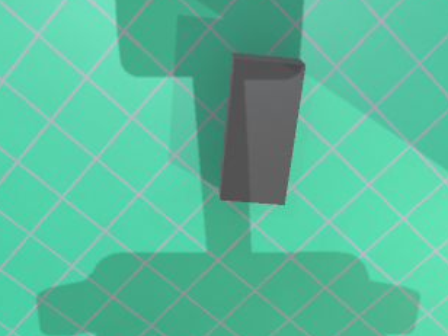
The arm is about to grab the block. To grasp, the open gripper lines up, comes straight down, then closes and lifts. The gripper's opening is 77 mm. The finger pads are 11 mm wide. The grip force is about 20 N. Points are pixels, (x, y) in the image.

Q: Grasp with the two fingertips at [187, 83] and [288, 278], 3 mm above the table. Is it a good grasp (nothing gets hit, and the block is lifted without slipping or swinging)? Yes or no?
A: No
